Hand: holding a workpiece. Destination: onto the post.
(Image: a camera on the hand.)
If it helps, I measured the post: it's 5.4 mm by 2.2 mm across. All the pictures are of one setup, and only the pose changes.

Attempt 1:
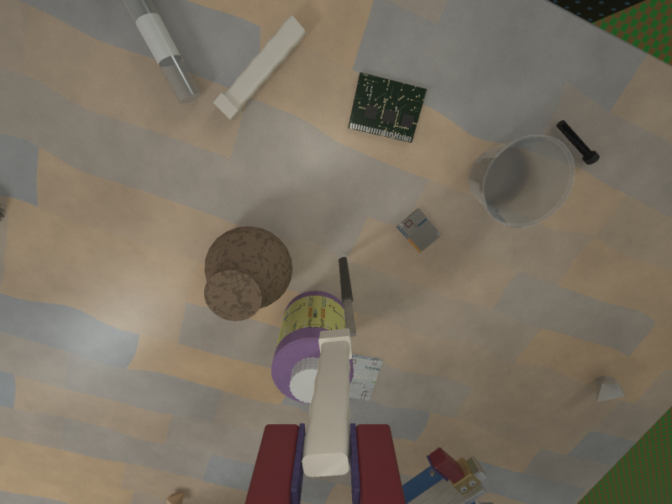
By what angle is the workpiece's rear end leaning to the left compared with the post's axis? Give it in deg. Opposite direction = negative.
3
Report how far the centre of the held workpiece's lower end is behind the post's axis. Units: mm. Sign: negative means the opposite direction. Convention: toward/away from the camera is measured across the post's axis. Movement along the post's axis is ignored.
1
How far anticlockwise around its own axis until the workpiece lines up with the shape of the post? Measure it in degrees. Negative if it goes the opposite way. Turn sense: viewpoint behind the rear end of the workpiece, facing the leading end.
11
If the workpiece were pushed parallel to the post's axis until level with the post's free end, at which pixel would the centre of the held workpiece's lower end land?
(336, 338)

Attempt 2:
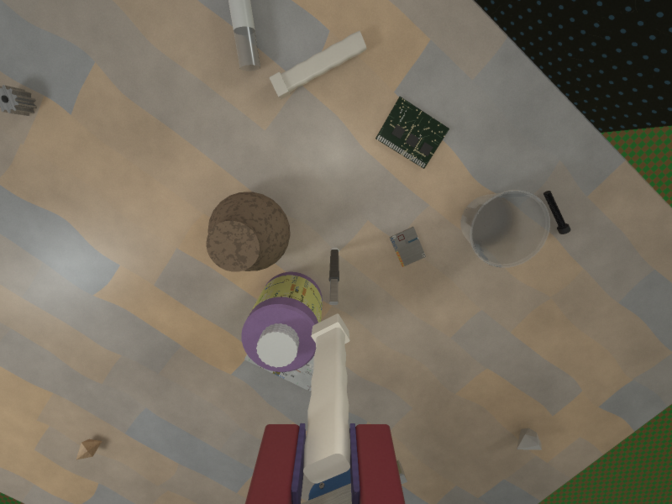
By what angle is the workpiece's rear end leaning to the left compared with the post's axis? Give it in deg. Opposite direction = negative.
0
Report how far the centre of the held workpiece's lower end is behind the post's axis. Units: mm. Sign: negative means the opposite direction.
3
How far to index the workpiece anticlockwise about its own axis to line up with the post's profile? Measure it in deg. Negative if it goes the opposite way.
-29
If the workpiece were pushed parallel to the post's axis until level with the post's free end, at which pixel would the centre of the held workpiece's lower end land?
(331, 307)

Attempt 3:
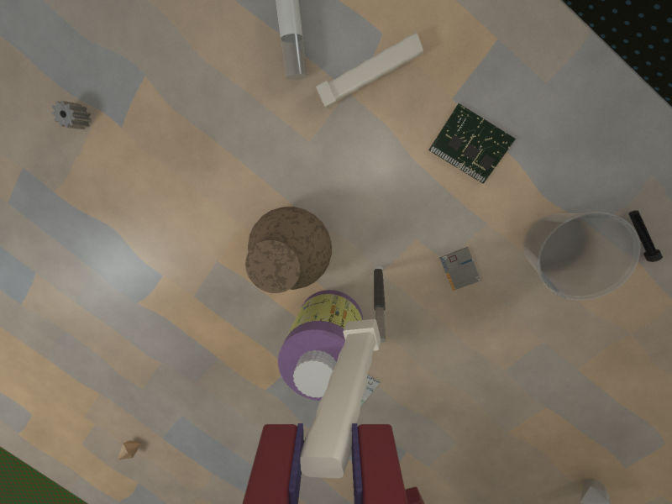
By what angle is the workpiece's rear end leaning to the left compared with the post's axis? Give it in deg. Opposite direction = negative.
7
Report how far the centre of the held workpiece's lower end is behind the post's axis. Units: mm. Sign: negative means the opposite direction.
-7
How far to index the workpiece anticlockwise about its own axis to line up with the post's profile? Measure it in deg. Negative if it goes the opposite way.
-14
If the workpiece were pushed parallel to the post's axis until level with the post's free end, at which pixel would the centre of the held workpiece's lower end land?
(364, 327)

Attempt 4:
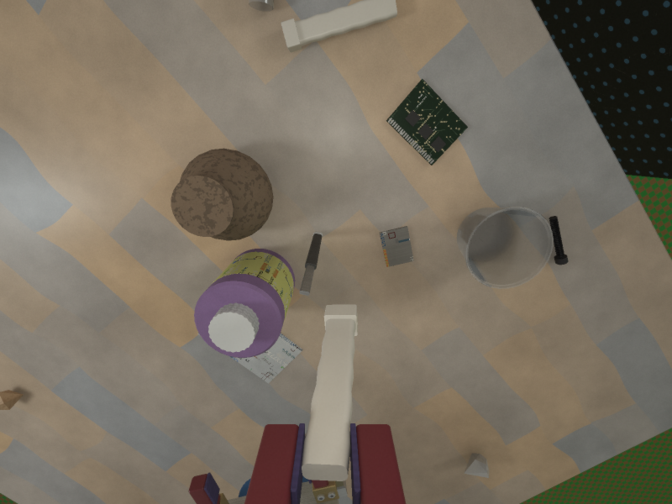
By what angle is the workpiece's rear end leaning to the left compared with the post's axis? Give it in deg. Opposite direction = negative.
4
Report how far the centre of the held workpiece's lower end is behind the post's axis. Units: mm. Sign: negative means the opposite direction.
9
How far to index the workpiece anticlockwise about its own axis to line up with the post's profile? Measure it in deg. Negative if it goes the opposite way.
-15
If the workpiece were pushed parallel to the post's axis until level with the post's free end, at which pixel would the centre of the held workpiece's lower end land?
(341, 311)

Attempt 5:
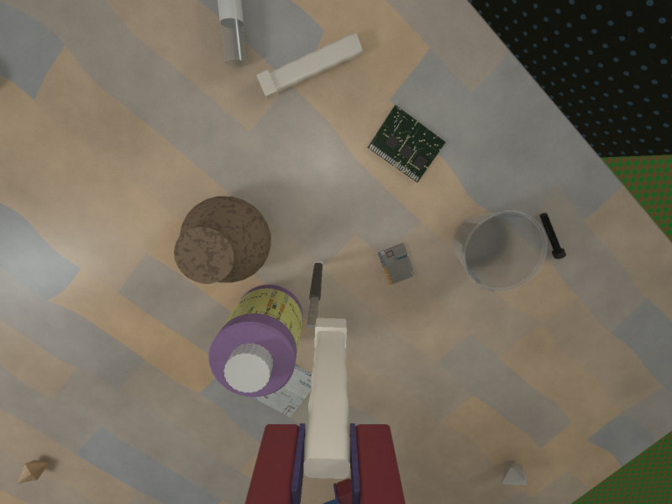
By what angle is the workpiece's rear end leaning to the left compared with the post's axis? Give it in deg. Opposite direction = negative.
1
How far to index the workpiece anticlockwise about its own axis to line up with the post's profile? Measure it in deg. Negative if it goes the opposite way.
-1
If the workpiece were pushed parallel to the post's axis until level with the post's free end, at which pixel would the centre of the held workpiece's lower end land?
(330, 327)

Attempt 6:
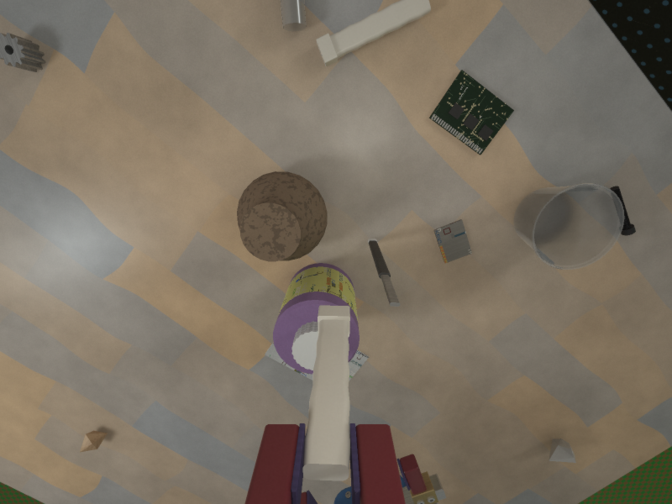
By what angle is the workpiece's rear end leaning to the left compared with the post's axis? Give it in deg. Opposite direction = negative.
2
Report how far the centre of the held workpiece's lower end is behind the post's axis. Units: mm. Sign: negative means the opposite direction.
1
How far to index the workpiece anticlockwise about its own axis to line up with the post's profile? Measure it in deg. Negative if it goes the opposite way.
-2
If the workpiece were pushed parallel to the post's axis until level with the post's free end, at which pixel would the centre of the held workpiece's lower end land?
(334, 314)

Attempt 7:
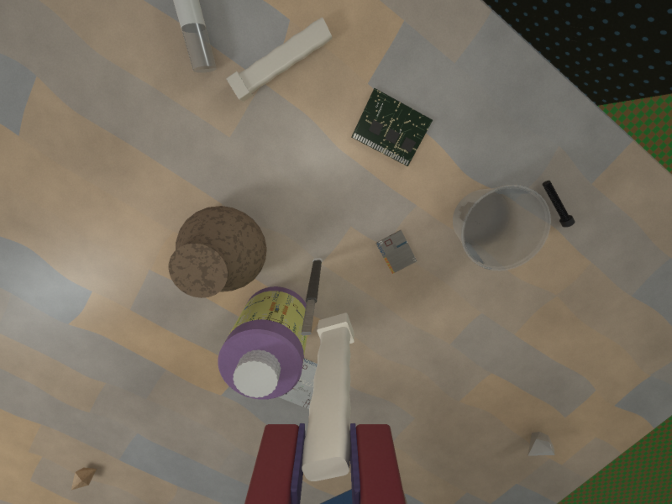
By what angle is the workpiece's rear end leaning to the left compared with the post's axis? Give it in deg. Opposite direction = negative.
3
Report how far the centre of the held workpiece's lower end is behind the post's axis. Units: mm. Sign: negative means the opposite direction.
-6
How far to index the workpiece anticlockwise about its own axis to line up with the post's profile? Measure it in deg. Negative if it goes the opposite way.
-15
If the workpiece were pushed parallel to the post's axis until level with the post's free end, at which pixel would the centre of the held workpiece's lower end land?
(336, 325)

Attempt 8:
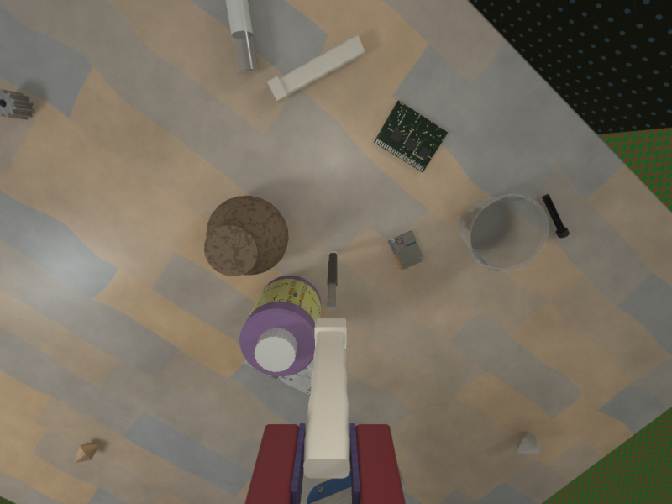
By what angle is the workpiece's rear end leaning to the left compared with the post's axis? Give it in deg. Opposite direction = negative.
0
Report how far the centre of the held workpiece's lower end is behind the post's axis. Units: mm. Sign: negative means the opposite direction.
0
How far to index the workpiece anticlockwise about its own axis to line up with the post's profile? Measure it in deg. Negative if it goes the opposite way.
0
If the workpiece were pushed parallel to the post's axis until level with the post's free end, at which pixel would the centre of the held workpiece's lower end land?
(331, 308)
